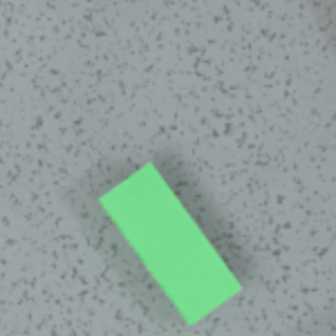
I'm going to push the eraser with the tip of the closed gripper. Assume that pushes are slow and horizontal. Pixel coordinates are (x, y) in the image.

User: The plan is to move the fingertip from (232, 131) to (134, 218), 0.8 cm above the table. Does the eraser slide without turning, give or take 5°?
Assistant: No
